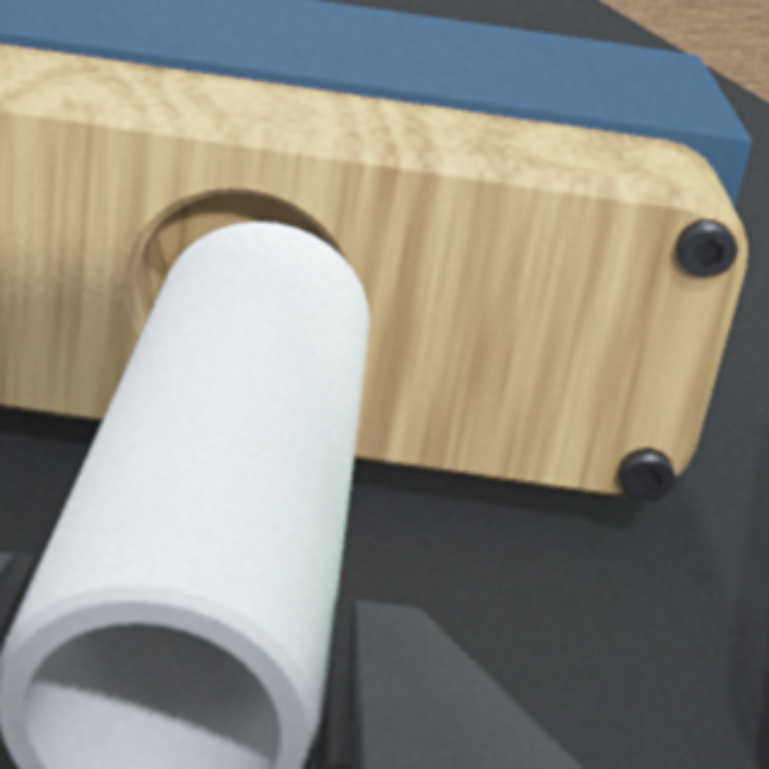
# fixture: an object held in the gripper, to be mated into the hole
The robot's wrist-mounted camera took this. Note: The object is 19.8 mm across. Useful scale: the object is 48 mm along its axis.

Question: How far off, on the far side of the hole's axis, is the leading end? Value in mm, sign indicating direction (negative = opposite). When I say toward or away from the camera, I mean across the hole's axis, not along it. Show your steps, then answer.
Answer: Leading end at [264, 318], hole at [238, 293]
Gap along the axis ≈ 19.0 mm
Pushed straight in, it lands at [285, 227]
Its miss has a component of 74.8 px nearer to the camera
Scale that way ≈ 8.07 px/mm
Offset = 74.8 / 8.07 = 9.3 mm
=> -9.3
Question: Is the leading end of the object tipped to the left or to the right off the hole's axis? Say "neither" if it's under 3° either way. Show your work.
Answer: Leading end at [264, 318]
30 mm back along its center line: [206, 528]
If it were straight, that would be at [214, 532]
The difference has a component of 8.4 px to the left
At about 13.87 px/mm, that's 8.4 / 13.87 = 0.6 mm
Its back end leans asin(0.6 / 30) = 1° that way, so its leading end points to the right
=> neither
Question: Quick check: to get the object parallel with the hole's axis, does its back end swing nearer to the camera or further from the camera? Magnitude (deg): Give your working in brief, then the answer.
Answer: If it were straight, the object would be seen about 31° from end-on
It's seen about 31° from end-on
Its back end leans 31 - 31 = 0°
=> 0°
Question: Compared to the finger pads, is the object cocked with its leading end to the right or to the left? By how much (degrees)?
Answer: 2° right
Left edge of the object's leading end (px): [162, 291]
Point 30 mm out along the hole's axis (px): [191, 461]
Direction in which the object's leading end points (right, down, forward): [0.08, -0.35, 0.93]
